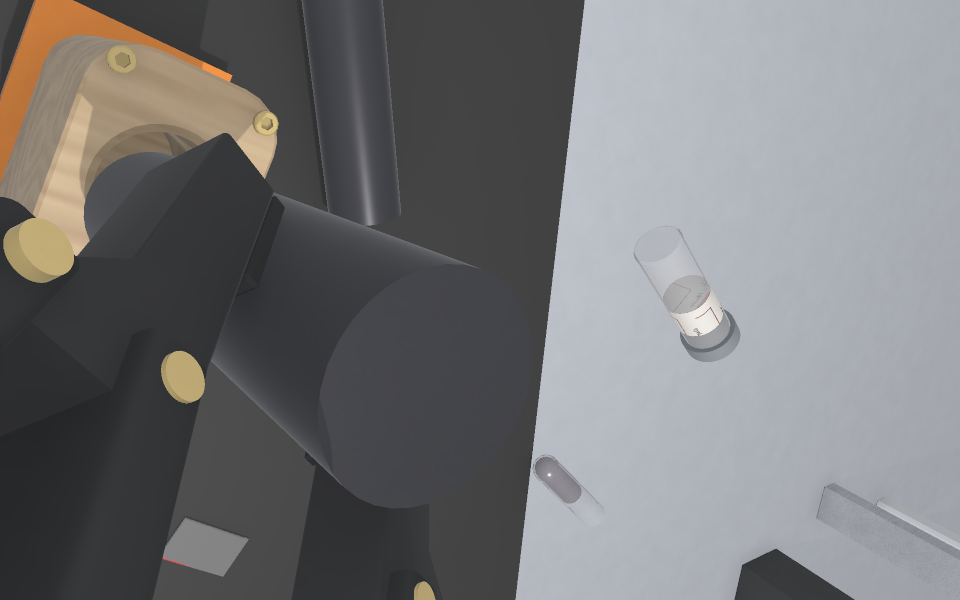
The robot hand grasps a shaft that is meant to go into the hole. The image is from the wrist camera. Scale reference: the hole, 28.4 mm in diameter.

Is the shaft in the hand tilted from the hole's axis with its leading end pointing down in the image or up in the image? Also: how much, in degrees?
down, 2°
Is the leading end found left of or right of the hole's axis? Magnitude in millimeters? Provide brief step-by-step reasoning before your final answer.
Leading end at (154, 215), hole at (162, 194)
Gap along the axis ≈ 10.9 mm
Pushed straight in, it lands at (143, 205)
Its miss has a component of 19.9 px left
Scale that way ≈ 4.59 px/mm
Offset = 19.9 / 4.59 = 4.3 mm
Answer: left, 4.3 mm
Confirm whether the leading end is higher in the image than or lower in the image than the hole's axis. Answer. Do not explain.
lower
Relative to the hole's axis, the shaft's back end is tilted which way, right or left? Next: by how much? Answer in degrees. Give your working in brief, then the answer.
Leading end at (154, 215)
50 mm back along its center line: (235, 265)
If it were straight, that would be at (217, 279)
The difference has a component of 20.1 px right
At about 6.08 px/mm, that's 20.1 / 6.08 = 3.3 mm
Its back end leans asin(3.3 / 50) = 4° that way, so its leading end points left
Answer: right, 4°
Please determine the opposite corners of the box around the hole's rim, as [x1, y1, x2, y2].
[94, 132, 224, 253]
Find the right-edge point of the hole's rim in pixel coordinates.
(223, 187)
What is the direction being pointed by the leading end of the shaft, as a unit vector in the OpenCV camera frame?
[-0.61, -0.26, 0.75]
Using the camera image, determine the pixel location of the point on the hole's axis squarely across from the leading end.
(173, 203)
